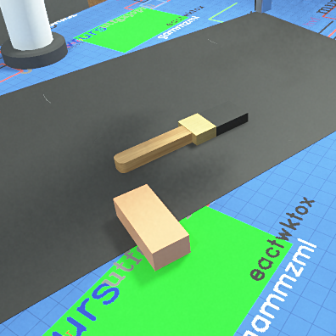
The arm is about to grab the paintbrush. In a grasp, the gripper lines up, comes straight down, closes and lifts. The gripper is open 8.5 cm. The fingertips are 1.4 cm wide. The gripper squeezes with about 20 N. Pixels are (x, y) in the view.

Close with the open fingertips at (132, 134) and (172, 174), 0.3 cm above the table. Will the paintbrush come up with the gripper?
Yes.
